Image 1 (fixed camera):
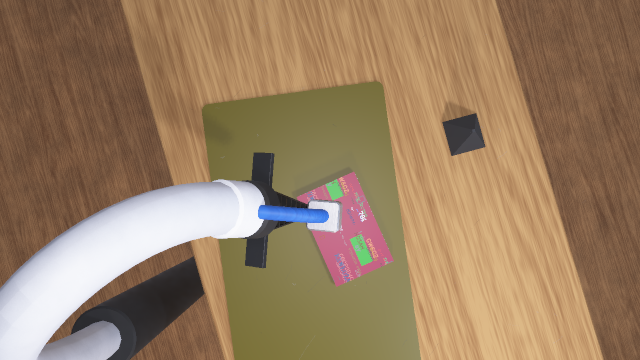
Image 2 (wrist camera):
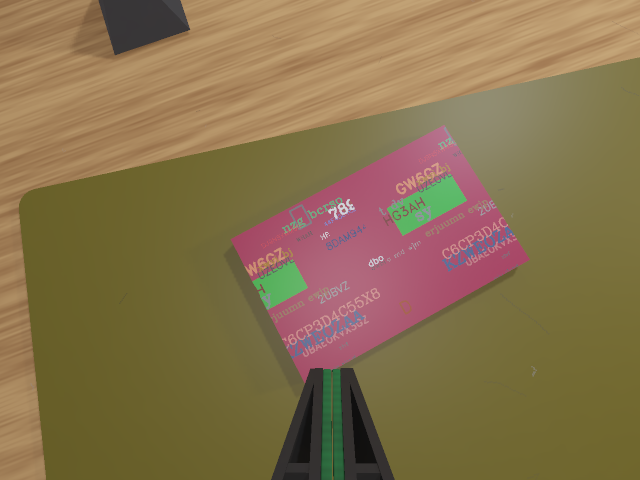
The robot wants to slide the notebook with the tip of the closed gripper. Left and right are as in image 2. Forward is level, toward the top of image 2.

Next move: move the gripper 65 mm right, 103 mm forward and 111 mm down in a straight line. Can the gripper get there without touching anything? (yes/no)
yes
